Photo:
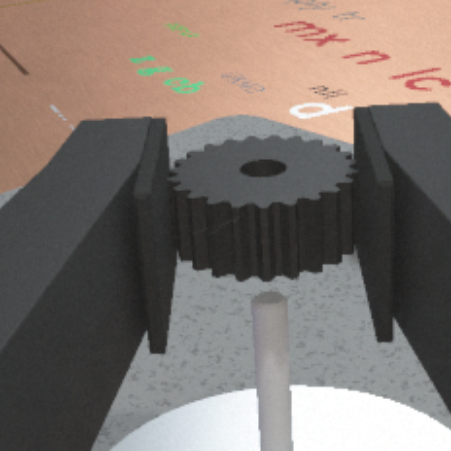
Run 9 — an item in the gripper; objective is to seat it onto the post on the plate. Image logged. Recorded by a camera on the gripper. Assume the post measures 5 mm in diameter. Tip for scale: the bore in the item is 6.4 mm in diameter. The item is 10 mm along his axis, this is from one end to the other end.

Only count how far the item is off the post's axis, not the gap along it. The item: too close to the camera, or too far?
Too far

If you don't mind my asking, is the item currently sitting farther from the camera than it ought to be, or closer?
farther
